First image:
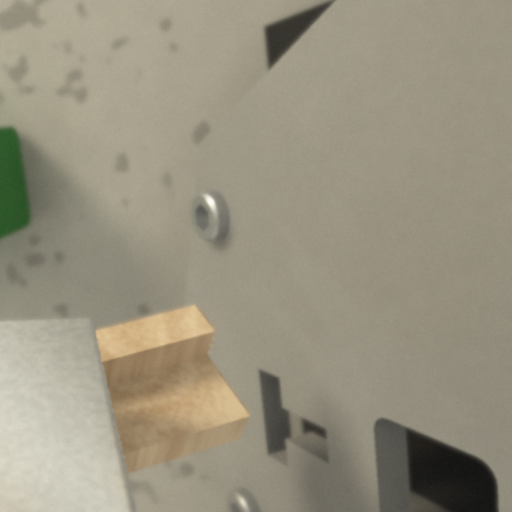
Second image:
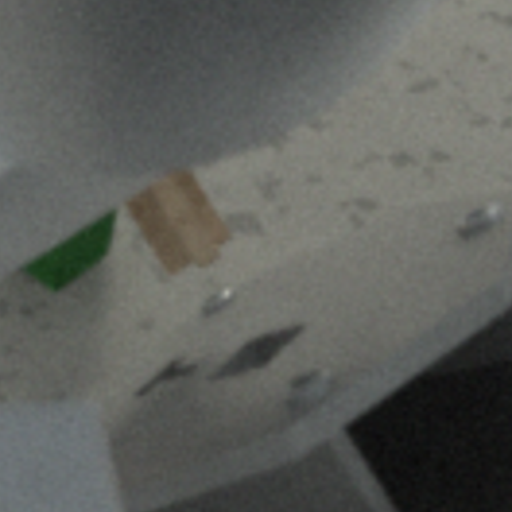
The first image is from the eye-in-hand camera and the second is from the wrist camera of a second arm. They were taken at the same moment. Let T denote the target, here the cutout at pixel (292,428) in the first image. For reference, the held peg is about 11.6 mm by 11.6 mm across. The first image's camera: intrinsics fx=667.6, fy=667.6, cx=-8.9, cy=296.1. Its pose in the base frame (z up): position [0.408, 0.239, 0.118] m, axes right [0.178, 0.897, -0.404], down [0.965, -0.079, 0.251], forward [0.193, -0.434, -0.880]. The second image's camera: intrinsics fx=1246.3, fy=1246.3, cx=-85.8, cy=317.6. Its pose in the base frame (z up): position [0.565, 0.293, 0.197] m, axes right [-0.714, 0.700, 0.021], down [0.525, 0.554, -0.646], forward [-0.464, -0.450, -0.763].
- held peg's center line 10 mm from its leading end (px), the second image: (172, 207)
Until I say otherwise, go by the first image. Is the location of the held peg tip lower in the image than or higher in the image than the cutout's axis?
higher
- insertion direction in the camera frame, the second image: [0.55, 0.83, 0.09]
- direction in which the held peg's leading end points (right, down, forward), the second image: [0.54, 0.83, 0.13]
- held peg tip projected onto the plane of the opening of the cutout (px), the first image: (329, 352)
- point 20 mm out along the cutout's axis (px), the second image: (108, 271)
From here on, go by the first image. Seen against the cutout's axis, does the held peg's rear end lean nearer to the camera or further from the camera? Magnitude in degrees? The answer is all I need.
nearer, 2°
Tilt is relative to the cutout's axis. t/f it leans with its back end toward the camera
true
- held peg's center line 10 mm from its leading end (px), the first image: (129, 406)
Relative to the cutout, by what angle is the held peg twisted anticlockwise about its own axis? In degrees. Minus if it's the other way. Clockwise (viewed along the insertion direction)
-34
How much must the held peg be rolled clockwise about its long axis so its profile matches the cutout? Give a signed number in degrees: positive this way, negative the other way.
-34
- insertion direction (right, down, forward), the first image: [0.96, -0.21, 0.17]
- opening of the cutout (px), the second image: (173, 373)
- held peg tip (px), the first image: (218, 381)
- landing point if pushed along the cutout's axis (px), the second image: (247, 327)
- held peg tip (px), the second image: (204, 259)
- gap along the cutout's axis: 13.1 mm
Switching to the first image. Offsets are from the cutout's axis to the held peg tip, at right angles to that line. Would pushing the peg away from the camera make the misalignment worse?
No
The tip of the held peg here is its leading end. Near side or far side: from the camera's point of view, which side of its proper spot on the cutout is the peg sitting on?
Near side
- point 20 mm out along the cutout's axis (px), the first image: (139, 471)
